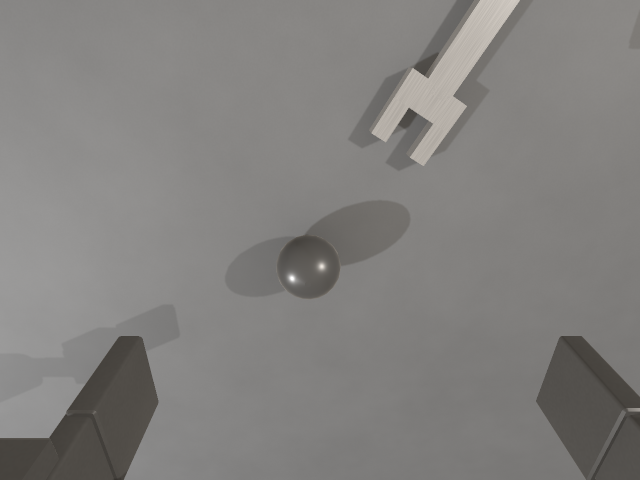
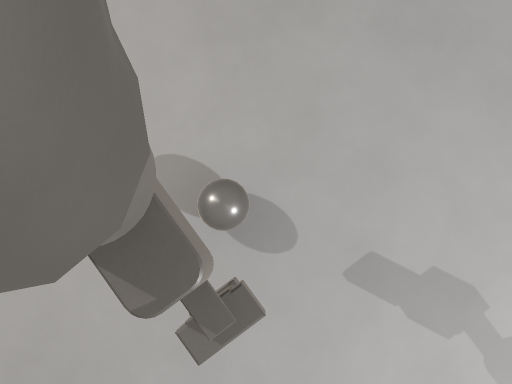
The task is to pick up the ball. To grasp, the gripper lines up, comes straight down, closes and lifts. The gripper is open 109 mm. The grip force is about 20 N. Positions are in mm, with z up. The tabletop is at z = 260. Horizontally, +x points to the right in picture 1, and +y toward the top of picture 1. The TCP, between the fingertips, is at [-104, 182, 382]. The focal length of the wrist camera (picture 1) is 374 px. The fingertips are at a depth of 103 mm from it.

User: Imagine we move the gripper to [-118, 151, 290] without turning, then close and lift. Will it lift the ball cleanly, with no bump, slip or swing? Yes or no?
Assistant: No

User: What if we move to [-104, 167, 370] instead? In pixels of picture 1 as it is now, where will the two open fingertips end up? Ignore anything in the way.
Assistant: [175, 376] and [512, 375]

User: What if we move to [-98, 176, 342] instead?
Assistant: [211, 301] and [498, 302]

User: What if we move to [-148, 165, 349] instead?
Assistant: [77, 337] and [369, 337]

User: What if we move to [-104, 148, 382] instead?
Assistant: [172, 450] and [517, 448]

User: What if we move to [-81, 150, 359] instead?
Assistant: [255, 385] and [549, 385]
